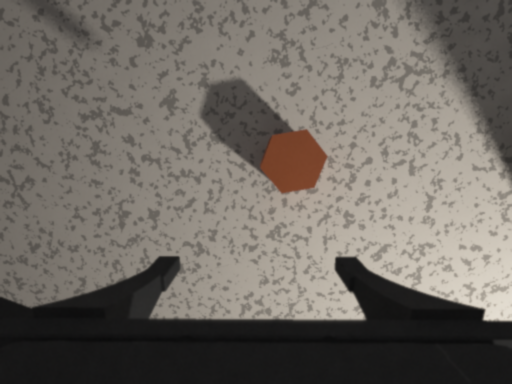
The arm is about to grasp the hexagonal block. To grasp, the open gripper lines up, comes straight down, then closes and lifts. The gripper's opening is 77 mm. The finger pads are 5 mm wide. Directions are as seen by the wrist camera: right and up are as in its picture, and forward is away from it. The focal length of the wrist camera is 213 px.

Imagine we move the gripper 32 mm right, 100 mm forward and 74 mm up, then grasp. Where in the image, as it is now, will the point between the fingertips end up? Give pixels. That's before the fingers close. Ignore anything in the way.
[289, 152]

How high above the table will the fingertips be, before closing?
12 mm

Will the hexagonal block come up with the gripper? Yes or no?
Yes
